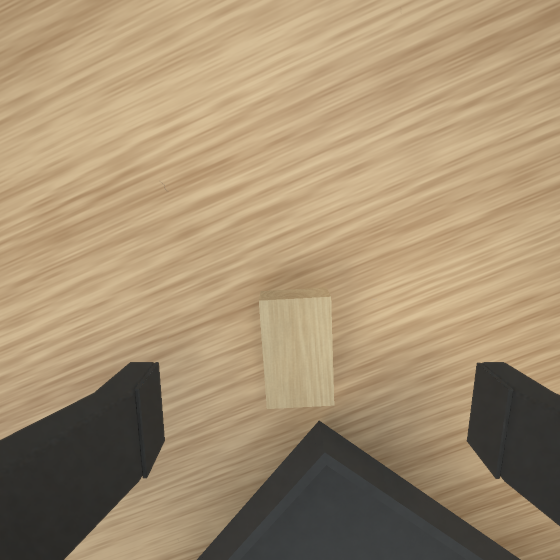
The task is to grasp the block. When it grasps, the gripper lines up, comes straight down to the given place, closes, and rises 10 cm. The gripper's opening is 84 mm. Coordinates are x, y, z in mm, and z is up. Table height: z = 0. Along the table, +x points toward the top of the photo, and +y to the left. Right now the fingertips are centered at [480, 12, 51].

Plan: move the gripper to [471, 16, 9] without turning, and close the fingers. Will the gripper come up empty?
No
